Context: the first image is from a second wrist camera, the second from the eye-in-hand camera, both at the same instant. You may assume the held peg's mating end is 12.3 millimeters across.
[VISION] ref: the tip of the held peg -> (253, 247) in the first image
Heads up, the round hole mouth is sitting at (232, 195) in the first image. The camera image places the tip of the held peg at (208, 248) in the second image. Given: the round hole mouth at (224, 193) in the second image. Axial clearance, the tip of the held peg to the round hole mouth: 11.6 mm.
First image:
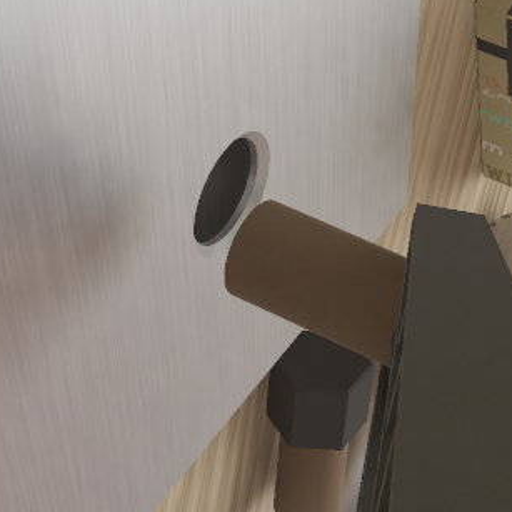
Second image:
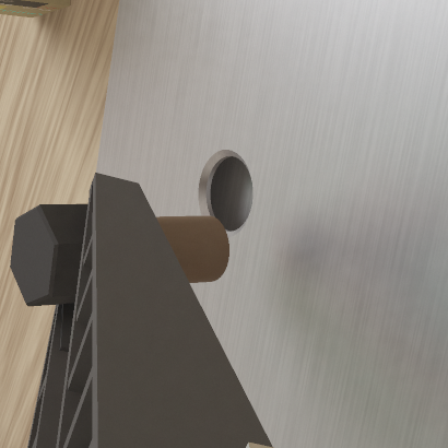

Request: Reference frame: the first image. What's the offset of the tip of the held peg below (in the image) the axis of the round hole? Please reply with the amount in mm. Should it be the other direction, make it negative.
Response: 5.0
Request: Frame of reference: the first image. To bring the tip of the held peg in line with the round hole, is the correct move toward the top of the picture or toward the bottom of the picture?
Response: up
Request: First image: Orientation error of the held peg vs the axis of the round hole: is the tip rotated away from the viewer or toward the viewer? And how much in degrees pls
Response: away, 1 deg
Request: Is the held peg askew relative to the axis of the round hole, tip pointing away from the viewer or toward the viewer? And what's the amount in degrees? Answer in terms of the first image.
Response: away, 1 deg
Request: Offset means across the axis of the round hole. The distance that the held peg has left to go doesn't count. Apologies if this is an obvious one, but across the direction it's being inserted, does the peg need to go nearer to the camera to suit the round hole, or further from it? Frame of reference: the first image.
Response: further
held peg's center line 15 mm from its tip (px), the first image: (362, 296)
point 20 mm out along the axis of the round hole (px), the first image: (366, 252)
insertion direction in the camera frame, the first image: [-0.88, -0.38, 0.29]
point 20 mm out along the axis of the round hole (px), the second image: (141, 192)
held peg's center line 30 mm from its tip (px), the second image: (68, 254)
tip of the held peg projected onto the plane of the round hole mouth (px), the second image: (257, 247)
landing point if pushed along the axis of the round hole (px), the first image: (172, 211)
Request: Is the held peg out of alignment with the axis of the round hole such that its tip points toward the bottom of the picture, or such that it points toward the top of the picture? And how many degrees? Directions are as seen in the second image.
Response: up, 1 deg
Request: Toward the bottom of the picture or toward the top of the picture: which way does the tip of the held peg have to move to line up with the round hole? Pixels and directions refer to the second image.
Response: up
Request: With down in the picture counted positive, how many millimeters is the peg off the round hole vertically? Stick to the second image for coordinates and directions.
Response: 10.6 mm
